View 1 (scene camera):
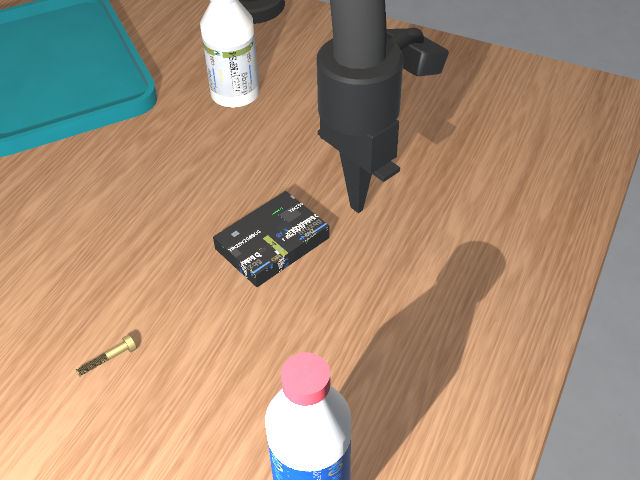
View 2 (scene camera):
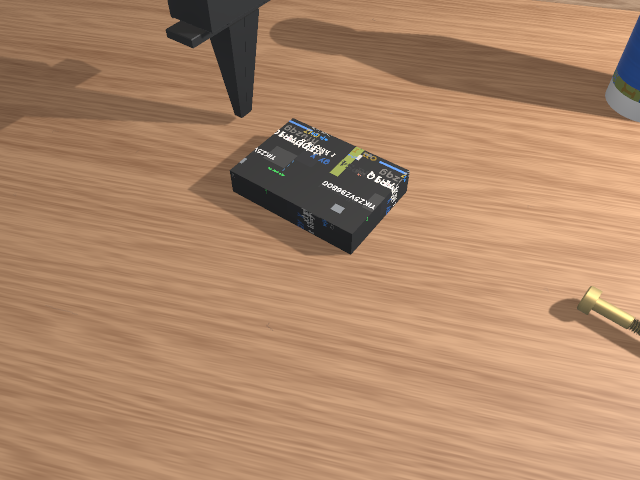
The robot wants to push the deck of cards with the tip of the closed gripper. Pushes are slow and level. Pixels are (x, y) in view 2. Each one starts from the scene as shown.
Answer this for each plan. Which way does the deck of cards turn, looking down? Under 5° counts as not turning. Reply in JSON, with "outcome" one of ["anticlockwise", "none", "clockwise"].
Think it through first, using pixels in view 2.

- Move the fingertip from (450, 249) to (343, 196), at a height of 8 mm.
Center of mass: (319, 181)
Looking along the push, its line passes 1 mm left of the center of mass.
That leaves almost no lever to turn it.
Answer: {"outcome": "none"}

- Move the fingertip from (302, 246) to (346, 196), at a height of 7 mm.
Center of mass: (319, 181)
Looking along the push, its line passes 20 mm right of the center of mass.
Pushing on the right turns it counterclockwise.
Answer: {"outcome": "anticlockwise"}

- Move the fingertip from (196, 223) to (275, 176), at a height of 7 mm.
Center of mass: (319, 181)
Looking along the push, its line passes 25 mm left of the center of mass.
Pushing on the left turns it clockwise.
Answer: {"outcome": "clockwise"}

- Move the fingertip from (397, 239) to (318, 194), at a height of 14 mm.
Center of mass: (319, 181)
Looking along the push, its line passes 14 mm left of the center of mass.
Pushing on the left turns it clockwise.
Answer: {"outcome": "clockwise"}

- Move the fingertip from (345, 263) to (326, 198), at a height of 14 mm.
Center of mass: (319, 181)
Looking along the push, its line passes 1 mm right of the center of mass.
The fingertip meets that side 47° from head-on, so it slides along it, and the force ends up right of the center of mass.
That turns it counterclockwise.
Answer: {"outcome": "anticlockwise"}

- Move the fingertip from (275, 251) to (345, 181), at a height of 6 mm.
Center of mass: (319, 181)
Looking along the push, its line passes 12 mm right of the center of mass.
Pushing on the right turns it counterclockwise.
Answer: {"outcome": "anticlockwise"}
